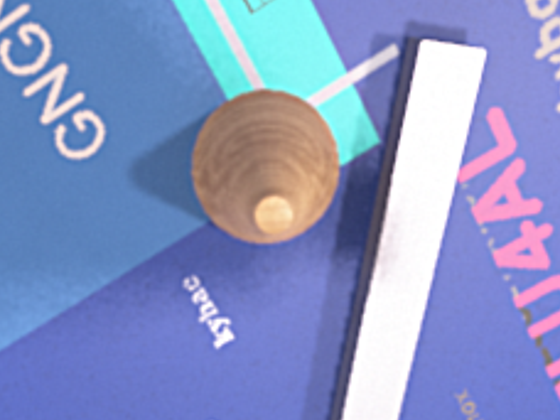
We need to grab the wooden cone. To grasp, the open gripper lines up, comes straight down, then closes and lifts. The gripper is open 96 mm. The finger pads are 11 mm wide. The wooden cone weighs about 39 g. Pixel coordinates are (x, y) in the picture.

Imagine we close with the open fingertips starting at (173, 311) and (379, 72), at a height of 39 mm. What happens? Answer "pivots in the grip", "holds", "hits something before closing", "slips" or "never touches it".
holds
